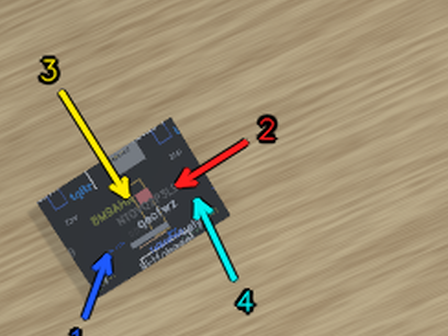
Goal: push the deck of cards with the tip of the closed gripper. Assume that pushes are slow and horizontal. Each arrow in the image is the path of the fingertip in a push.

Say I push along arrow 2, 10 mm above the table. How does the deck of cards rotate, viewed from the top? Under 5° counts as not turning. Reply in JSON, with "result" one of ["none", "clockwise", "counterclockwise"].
{"result": "none"}
